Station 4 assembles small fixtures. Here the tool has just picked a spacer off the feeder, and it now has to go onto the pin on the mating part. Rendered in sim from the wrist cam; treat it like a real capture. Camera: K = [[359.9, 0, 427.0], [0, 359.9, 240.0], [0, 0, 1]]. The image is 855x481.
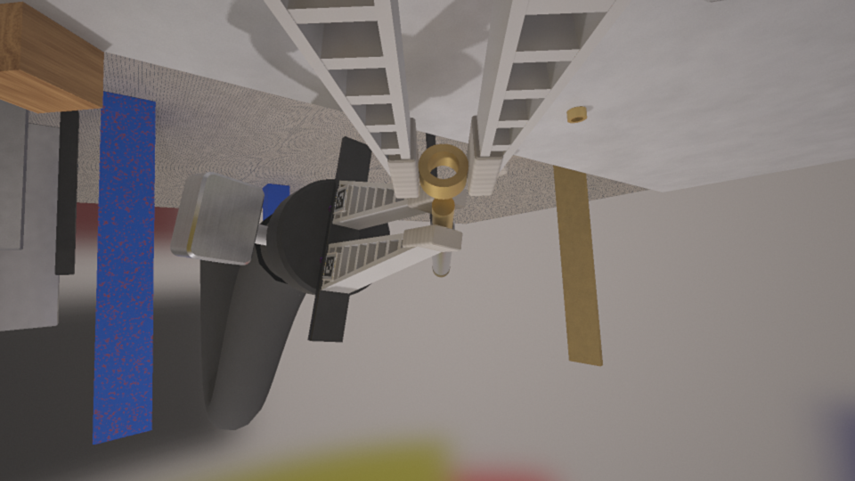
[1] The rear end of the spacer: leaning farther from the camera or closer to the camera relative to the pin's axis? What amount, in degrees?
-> 4 degrees farther
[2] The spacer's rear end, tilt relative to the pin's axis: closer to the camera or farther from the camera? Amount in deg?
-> 4 degrees farther
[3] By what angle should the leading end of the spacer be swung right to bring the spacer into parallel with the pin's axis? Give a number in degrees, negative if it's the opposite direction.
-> 0
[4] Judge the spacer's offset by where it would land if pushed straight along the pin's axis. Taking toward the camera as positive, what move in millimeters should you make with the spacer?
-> 4 mm
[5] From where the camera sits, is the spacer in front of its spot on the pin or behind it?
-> behind
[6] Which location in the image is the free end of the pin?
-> (443, 205)
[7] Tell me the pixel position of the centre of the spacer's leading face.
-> (443, 178)
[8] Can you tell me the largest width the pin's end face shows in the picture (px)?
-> 23
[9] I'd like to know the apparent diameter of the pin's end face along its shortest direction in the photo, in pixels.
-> 21
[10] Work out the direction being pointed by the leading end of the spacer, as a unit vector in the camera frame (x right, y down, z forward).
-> [0.03, 0.36, 0.93]
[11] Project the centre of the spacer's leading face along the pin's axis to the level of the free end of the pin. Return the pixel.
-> (442, 195)
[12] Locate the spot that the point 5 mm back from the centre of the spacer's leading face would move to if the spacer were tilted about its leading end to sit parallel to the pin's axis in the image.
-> (443, 171)
